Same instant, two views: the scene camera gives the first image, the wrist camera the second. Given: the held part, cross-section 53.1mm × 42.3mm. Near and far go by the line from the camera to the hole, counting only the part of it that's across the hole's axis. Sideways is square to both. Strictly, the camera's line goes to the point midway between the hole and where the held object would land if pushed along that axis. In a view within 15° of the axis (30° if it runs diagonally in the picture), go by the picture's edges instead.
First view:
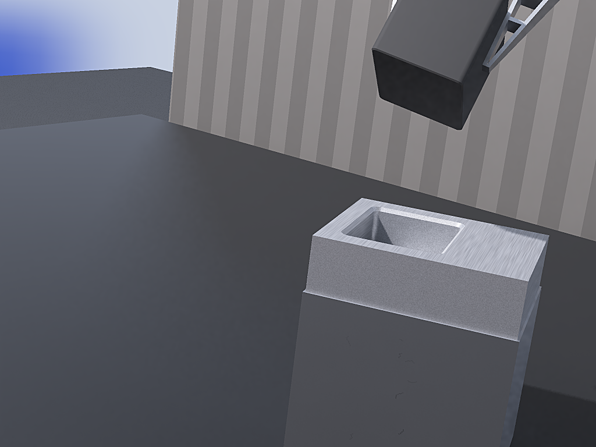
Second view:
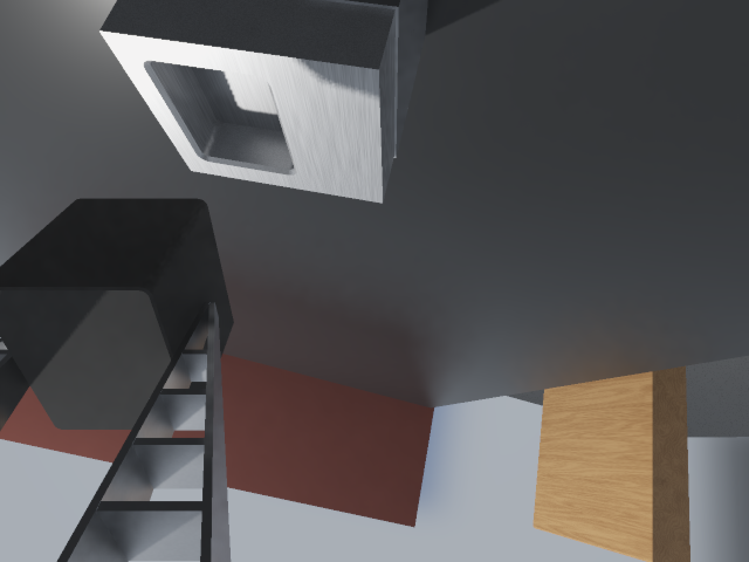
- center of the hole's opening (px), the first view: (405,228)
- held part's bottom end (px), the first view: (417,91)
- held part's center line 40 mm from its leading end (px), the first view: (456,16)
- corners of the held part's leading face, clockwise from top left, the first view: (371,48), (461,84), (460,131), (379,98)
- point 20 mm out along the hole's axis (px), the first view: (411,186)
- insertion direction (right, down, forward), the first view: [-0.11, 0.95, 0.28]
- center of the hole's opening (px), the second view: (228,125)
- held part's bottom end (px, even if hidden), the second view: (161,267)
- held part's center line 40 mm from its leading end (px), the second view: (109,348)
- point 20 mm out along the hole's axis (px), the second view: (211,167)
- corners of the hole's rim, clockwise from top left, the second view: (145,63), (264,80), (294,173), (202,158)
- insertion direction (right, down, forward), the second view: [0.21, -0.91, 0.36]
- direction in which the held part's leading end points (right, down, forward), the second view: [0.00, -0.58, 0.81]
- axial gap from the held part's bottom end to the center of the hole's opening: 63.0 mm
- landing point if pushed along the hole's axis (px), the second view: (220,124)
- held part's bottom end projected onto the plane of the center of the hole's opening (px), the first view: (397,227)
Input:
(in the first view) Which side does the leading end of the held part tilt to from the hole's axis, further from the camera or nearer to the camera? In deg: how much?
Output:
nearer, 30°
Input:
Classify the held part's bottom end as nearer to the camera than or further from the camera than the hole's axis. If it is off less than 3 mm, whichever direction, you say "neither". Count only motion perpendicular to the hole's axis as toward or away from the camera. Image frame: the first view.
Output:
neither
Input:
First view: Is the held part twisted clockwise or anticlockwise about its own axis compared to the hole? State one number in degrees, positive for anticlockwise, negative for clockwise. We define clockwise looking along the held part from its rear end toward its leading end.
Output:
2
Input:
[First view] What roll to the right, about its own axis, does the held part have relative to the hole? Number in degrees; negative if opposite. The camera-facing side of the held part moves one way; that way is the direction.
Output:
2
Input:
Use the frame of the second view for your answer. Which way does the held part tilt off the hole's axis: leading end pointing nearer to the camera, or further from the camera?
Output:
further
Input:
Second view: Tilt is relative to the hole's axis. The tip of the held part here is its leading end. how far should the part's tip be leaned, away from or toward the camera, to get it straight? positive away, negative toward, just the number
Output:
-34°
